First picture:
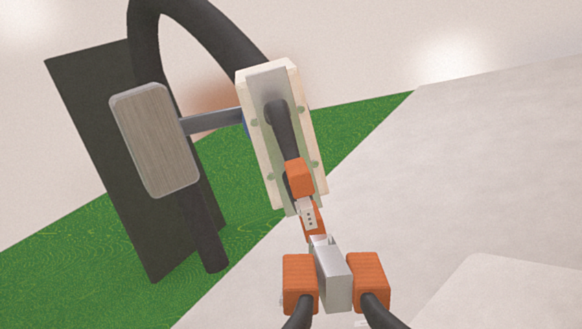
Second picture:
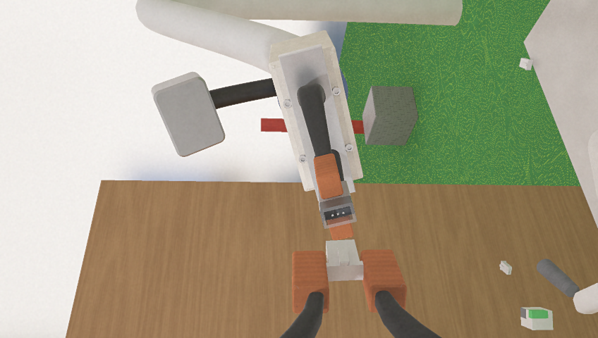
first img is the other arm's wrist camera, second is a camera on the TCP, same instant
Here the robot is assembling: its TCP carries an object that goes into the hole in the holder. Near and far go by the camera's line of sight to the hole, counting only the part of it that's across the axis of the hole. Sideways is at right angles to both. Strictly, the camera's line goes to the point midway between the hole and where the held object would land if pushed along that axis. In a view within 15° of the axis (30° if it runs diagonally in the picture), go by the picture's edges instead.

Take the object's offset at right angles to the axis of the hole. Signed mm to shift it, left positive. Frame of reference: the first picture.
1.3 mm
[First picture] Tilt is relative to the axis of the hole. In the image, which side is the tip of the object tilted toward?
Left
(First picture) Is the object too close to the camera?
Yes.
